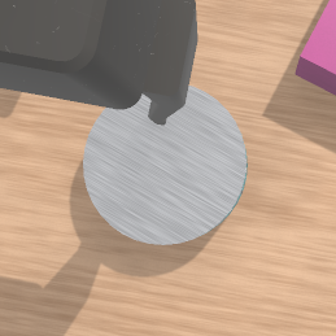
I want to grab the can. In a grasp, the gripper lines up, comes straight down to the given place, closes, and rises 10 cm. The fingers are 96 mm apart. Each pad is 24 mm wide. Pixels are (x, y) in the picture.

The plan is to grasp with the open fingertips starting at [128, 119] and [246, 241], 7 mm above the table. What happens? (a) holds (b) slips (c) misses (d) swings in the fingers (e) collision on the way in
e
